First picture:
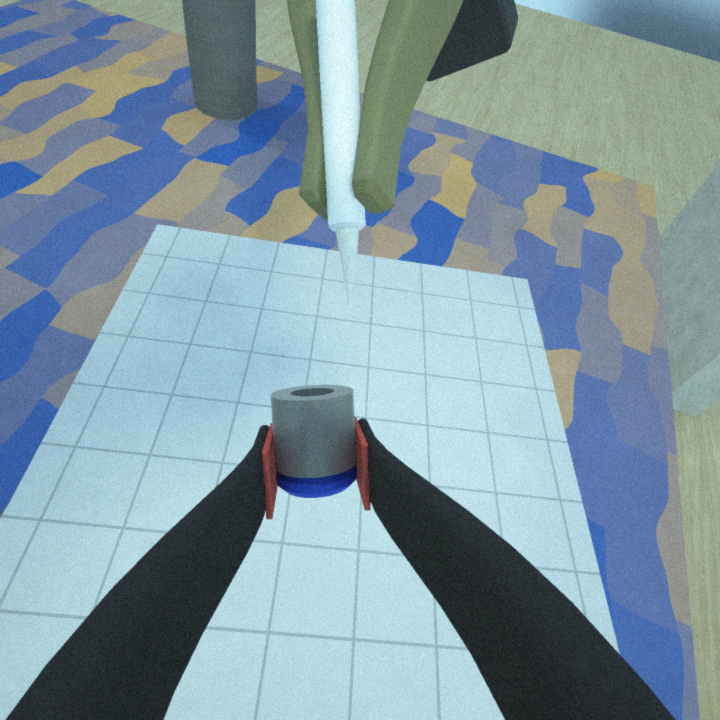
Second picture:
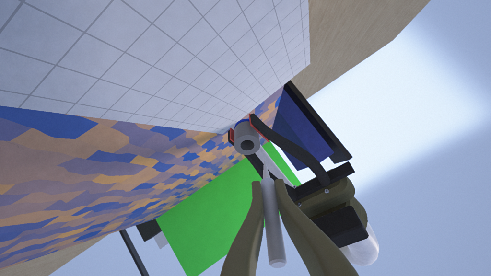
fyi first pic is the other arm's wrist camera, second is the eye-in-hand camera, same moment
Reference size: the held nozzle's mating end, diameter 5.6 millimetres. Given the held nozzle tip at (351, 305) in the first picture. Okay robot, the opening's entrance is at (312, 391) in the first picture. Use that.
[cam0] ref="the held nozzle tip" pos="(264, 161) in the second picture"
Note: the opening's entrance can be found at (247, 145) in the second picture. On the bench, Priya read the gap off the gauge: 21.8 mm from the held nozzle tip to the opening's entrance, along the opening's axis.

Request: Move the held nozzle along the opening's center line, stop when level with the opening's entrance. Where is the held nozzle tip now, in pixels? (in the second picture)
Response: (261, 142)

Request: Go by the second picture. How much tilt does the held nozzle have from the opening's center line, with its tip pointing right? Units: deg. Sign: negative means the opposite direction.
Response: 0

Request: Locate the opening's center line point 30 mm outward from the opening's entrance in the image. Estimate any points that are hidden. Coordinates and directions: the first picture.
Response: (305, 275)

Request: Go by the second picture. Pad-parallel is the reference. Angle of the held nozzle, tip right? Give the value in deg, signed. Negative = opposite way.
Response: +1

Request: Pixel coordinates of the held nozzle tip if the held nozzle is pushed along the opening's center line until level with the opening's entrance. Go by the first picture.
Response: (355, 393)

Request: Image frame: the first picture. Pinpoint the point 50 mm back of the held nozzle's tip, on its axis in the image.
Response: (339, 89)

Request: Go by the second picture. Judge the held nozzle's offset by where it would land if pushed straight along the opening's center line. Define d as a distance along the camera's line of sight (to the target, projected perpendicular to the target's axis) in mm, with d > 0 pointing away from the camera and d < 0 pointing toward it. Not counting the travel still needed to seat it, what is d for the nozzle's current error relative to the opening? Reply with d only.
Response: -1

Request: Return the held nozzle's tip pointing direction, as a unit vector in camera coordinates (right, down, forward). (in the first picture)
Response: [0.05, 0.99, 0.11]

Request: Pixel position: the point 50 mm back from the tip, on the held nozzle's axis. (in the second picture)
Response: (273, 225)

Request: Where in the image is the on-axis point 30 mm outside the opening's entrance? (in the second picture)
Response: (249, 172)
